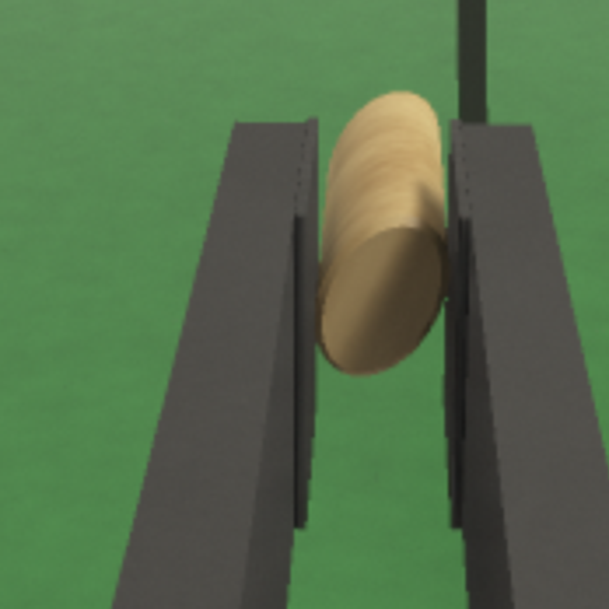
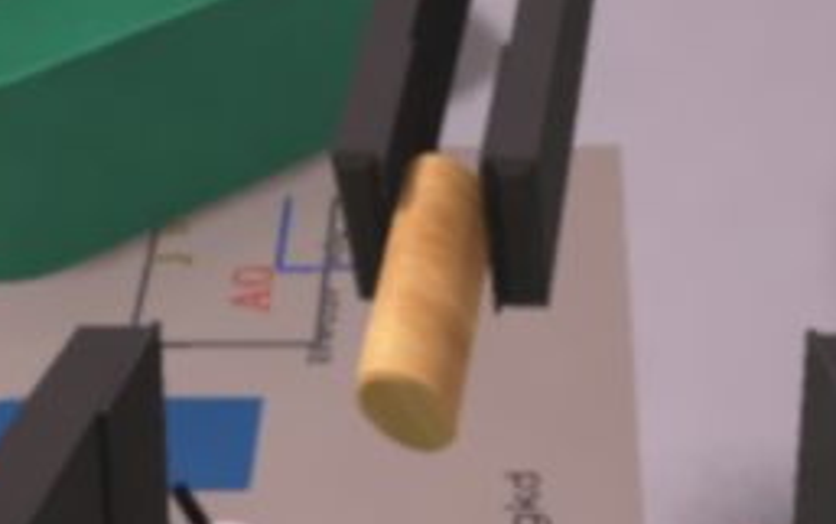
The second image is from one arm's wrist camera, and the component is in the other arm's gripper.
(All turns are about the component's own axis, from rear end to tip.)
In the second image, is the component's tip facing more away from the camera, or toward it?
toward
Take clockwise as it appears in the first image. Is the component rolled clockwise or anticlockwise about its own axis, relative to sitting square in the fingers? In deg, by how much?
25° clockwise
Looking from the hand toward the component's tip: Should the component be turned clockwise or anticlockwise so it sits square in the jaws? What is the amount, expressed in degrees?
25° anticlockwise
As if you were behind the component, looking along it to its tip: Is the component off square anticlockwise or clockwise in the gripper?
clockwise
